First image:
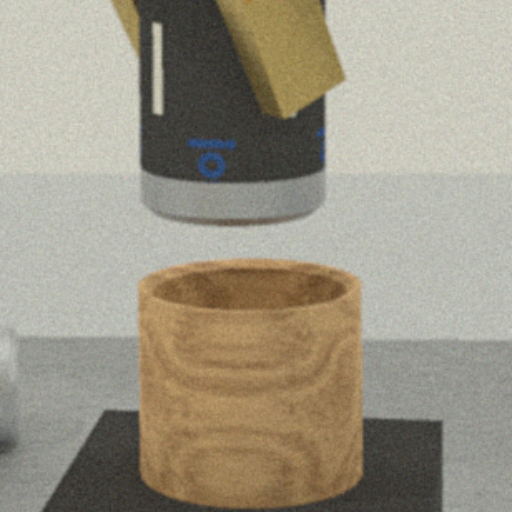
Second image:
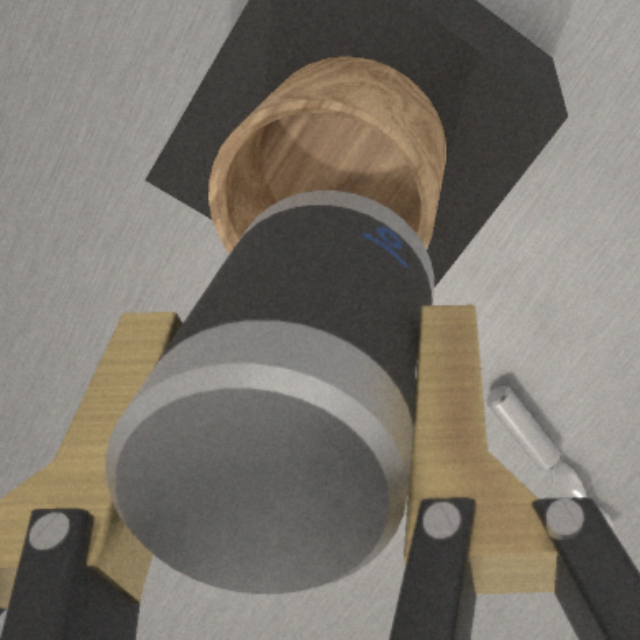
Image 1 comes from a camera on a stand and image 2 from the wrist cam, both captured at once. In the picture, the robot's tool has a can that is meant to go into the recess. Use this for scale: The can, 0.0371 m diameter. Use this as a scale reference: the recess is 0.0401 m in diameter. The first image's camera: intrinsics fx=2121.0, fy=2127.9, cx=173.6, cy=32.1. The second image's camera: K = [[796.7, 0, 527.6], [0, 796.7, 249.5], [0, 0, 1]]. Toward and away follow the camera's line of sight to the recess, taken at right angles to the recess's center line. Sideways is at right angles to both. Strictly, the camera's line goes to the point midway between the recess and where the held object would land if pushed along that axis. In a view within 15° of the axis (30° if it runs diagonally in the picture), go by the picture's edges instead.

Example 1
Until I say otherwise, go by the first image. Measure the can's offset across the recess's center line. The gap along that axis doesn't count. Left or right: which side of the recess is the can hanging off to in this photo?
left
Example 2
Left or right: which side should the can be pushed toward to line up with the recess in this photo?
right
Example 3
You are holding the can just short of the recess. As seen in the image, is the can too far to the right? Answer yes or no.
No
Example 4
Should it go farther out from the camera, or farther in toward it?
Farther out from the camera, 8.1 mm.
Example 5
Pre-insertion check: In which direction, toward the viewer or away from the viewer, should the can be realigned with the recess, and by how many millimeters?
Away from the viewer, 8.1 mm
